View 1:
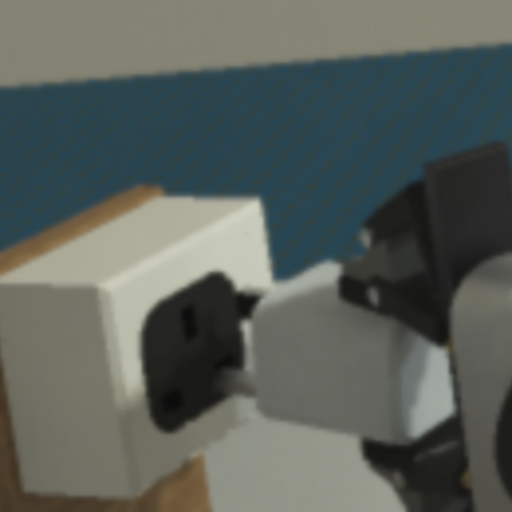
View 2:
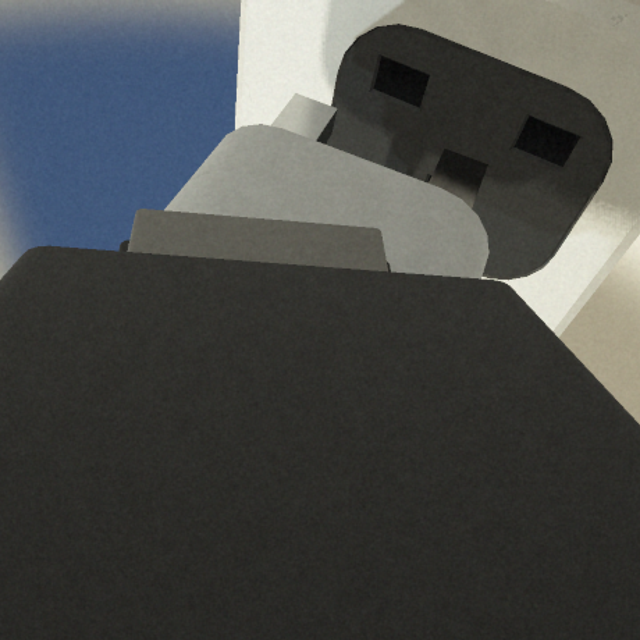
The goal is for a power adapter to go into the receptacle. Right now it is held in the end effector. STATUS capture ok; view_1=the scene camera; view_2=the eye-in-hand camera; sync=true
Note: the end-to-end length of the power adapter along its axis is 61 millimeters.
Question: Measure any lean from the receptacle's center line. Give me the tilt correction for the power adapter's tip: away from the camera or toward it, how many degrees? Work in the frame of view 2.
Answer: Toward the camera, 6°
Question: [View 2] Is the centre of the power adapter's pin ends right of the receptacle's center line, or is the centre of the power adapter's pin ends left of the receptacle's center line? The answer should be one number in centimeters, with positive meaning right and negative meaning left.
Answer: -0.82
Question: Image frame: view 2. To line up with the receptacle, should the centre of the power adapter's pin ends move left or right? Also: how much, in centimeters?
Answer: right, 0.82 cm
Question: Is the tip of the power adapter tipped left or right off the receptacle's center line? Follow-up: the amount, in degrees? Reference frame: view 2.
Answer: left, 3°
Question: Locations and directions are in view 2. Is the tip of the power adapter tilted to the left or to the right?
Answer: The tip is tilted to the left.
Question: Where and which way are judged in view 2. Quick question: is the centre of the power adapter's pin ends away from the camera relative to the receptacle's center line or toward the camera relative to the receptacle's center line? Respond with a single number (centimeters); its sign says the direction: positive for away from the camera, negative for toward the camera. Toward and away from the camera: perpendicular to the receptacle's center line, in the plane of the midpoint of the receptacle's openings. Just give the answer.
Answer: 0.44
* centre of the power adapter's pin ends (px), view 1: (242, 328)
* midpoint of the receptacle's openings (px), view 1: (194, 350)
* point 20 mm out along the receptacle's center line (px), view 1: (259, 353)
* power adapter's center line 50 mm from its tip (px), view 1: (401, 358)
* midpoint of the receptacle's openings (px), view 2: (450, 167)
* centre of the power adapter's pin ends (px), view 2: (370, 195)
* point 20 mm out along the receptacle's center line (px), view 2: (402, 253)
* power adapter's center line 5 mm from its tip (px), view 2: (360, 214)
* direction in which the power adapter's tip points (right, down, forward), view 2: [0.36, -0.74, 0.57]
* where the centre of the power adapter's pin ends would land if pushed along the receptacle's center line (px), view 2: (392, 161)
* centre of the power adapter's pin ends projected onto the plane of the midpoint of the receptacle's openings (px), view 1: (213, 327)
